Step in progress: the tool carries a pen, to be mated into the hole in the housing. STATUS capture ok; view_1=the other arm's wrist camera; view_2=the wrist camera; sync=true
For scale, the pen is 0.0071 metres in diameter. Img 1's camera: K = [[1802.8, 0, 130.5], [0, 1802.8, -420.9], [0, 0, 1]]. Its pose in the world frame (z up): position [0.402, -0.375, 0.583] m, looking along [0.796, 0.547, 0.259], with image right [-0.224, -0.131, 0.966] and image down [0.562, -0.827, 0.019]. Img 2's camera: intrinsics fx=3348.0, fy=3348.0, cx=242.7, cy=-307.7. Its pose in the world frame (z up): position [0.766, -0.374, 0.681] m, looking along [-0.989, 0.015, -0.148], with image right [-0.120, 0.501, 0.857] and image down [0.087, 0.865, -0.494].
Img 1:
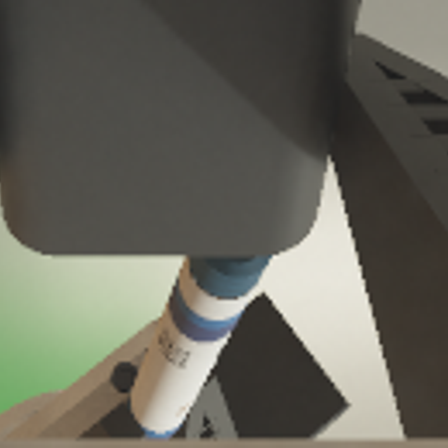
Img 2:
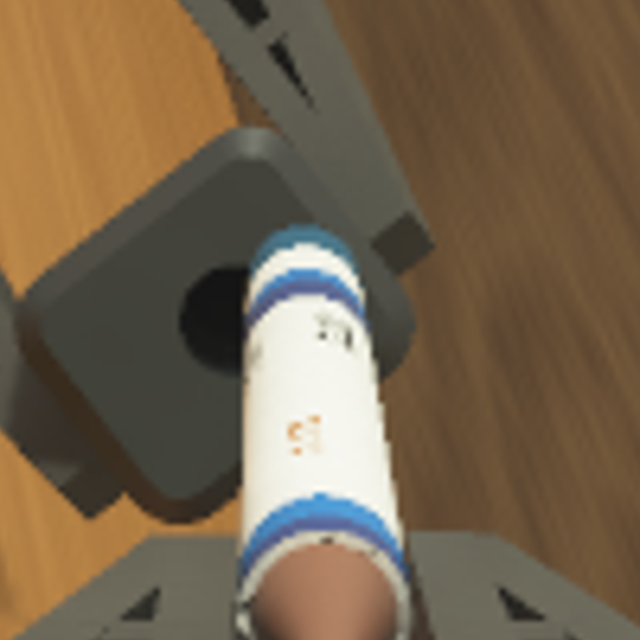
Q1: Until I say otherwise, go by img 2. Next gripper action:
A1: Tilt the pen's tail end 7 degrees toward the top of the picture, pivoting on its leading end. Move the pen 4 mm left and 4 mm toward the bottom of the picture. Then guide it straight in.
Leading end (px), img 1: (238, 233)
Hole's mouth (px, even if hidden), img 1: (175, 126)
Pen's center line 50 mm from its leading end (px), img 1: (178, 359)
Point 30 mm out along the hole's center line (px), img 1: (169, 265)
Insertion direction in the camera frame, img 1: [0.00, -0.65, -0.76]
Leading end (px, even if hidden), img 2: (303, 279)
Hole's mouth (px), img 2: (234, 320)
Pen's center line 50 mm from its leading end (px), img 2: (314, 458)
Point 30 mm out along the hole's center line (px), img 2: (233, 350)
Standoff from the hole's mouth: 21 mm
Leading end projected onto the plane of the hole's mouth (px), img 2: (298, 264)
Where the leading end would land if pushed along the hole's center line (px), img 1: (250, 131)

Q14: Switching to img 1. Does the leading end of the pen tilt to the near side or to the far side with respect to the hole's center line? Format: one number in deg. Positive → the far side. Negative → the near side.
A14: -5
